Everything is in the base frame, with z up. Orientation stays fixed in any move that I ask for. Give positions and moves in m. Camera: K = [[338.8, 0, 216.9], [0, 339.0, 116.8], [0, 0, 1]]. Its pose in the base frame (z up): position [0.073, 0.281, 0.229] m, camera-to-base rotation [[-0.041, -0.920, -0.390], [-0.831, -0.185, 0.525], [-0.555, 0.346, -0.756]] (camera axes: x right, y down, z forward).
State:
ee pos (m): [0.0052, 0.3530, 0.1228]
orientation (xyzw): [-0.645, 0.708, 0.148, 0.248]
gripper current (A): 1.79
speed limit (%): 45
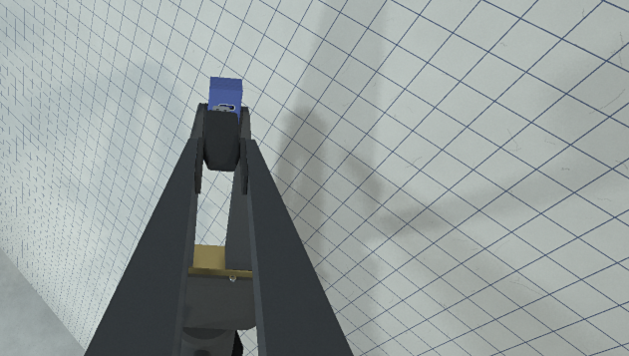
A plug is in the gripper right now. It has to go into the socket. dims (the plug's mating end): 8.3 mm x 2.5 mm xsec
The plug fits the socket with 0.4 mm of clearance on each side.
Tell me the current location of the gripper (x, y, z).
[0.0052, 0.3530, 0.1228]
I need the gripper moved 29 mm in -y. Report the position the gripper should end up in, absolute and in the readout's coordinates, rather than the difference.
[0.0052, 0.3240, 0.1228]
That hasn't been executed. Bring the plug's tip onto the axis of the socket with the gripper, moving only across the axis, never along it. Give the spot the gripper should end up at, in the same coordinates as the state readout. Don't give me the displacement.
[-0.0065, 0.3520, 0.1199]
